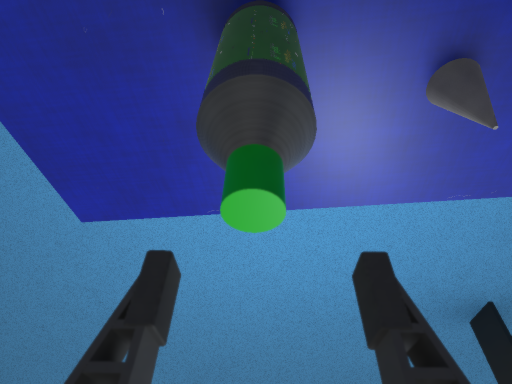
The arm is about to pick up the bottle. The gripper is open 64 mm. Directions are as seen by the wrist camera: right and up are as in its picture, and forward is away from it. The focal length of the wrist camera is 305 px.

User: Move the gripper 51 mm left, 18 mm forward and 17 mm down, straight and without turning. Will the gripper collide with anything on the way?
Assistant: No
